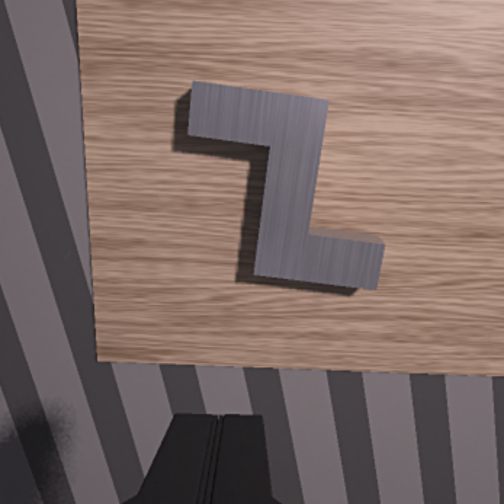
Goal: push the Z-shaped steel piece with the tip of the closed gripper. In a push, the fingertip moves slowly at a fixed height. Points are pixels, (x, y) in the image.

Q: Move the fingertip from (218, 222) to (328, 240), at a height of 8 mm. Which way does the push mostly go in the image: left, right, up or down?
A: right

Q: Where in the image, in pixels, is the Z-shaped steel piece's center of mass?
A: (289, 188)

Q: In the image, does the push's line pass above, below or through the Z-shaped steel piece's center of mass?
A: Below it

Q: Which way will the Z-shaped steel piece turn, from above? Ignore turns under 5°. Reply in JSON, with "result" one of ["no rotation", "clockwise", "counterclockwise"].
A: {"result": "counterclockwise"}
